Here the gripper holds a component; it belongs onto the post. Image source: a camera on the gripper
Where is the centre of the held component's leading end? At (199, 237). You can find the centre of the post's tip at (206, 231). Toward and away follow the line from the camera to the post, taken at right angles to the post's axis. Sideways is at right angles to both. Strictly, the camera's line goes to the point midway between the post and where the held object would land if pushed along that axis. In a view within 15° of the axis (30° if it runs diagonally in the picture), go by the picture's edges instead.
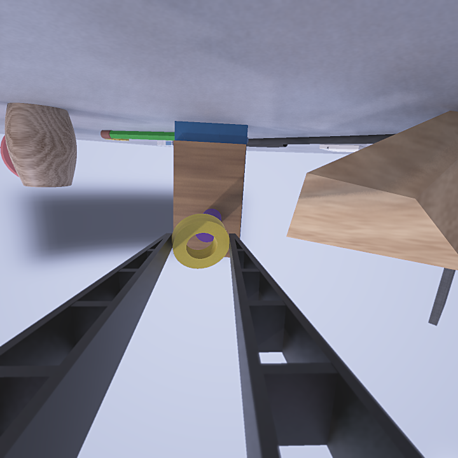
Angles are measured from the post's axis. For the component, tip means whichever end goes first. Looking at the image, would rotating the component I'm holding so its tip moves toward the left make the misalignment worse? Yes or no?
Yes

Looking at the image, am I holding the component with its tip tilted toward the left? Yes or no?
Yes

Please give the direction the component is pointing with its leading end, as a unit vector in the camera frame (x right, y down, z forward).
[-0.24, -0.51, 0.83]

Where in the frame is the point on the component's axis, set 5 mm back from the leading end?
(201, 243)

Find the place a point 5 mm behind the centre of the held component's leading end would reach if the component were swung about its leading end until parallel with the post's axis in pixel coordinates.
(197, 240)

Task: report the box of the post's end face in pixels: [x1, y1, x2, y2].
[194, 219, 218, 242]

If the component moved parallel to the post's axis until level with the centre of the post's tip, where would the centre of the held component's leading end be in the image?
(202, 230)

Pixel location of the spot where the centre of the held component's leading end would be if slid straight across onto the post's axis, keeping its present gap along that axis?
(203, 238)

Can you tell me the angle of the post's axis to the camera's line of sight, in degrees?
17

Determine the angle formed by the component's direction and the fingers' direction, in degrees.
20

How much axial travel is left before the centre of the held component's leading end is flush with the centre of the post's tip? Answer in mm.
12.9 mm

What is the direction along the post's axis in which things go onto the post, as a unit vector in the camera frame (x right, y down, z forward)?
[0.04, -0.26, 0.96]
